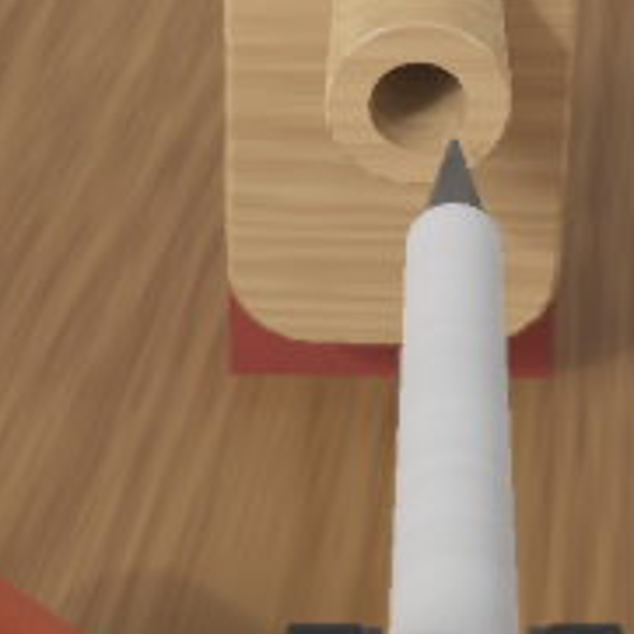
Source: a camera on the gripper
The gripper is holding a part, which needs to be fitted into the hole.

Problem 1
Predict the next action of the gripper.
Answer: Shift the part 3.6 mm left and 2.3 mm toward the camera. Then guide it straight in.
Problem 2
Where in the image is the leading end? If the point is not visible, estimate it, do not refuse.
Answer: (454, 142)
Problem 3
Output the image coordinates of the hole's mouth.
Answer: (418, 106)
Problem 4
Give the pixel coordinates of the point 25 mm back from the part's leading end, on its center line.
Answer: (454, 278)
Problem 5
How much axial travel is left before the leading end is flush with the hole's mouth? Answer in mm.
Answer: 3.4 mm
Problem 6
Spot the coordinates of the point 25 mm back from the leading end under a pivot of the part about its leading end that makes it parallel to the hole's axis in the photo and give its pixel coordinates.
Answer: (459, 285)
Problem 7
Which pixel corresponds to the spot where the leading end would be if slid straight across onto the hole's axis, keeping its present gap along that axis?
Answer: (418, 123)
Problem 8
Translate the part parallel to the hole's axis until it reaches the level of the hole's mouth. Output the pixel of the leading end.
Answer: (453, 125)
